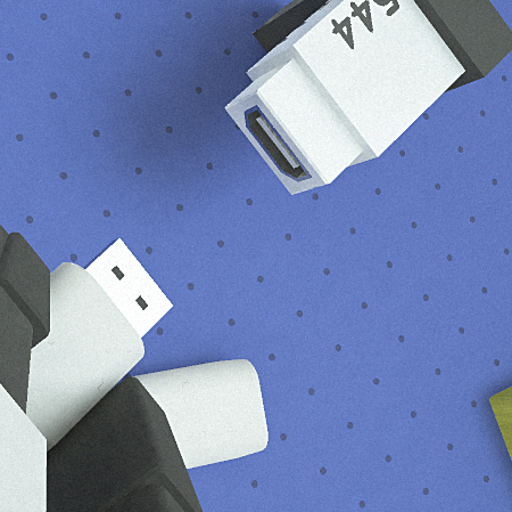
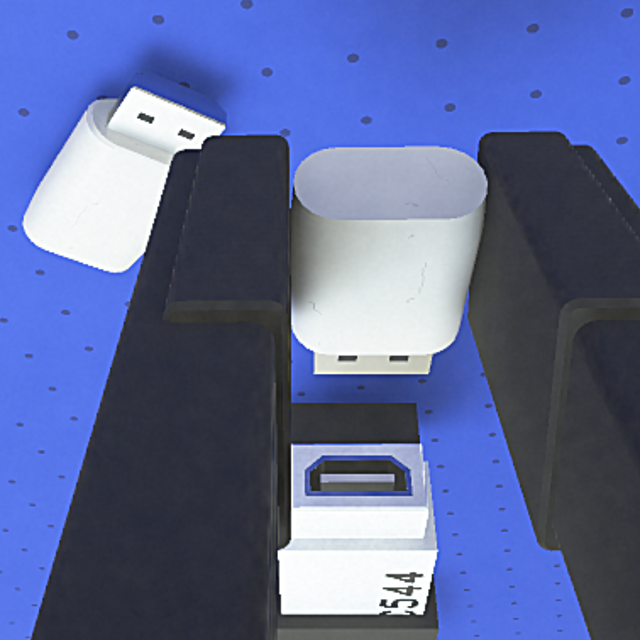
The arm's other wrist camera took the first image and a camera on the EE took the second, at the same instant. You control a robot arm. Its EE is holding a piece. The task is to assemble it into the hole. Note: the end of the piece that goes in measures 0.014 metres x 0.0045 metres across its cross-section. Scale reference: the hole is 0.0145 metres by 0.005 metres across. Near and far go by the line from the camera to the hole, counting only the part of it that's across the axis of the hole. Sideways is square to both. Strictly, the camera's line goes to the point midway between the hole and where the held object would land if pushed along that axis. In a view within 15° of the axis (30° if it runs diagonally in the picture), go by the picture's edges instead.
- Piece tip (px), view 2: [370, 359]
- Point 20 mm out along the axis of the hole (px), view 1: [199, 214]
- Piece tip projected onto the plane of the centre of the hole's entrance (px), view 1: [282, 141]
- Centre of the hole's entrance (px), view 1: [274, 145]
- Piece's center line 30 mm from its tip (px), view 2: [386, 215]
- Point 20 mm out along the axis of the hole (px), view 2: [363, 407]
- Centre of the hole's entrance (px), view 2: [357, 475]
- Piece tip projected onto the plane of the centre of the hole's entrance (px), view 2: [359, 491]
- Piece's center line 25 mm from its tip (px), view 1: [33, 374]
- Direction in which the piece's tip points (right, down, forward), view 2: [0.03, 0.63, 0.78]

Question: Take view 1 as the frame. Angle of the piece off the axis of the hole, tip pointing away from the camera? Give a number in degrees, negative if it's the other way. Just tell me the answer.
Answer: 4

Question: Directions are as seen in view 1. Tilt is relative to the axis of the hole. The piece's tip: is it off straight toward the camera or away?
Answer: Away, by 4°.

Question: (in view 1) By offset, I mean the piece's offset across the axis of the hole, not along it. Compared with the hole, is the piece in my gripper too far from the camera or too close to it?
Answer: It's too close to the camera.
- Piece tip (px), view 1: [140, 273]

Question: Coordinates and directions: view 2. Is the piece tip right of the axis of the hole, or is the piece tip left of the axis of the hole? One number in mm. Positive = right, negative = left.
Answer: 0
